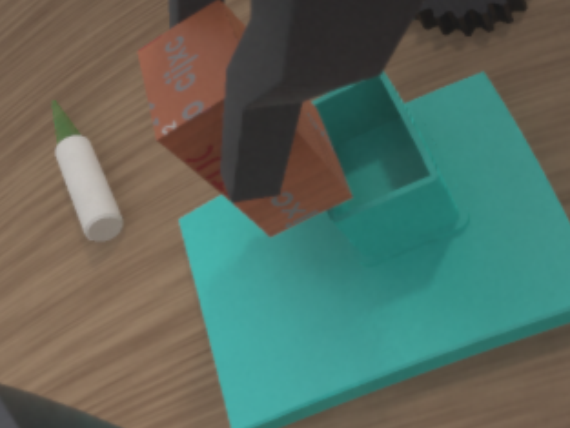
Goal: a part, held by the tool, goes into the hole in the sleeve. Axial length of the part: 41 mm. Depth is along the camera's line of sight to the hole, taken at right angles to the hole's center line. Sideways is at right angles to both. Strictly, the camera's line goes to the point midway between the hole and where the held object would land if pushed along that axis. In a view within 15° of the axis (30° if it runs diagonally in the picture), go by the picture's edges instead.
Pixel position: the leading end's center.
(294, 169)
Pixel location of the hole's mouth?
(358, 141)
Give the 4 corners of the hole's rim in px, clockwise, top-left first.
(294, 114), (378, 74), (430, 175), (336, 216)
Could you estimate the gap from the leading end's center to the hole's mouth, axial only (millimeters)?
1.5 mm
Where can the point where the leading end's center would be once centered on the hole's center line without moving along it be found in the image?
(356, 138)
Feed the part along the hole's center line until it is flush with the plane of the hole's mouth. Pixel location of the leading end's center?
(297, 172)
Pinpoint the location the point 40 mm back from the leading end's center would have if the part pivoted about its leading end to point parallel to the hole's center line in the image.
(195, 75)
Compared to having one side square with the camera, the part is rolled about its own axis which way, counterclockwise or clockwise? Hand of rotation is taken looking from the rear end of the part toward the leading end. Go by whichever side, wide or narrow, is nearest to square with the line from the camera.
clockwise
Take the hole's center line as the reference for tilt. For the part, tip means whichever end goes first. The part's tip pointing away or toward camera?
toward
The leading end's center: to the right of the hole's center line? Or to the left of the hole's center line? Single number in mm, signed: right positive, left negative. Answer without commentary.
-16.0
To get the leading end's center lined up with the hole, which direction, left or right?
right
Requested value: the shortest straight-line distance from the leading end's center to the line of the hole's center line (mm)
16.4 mm
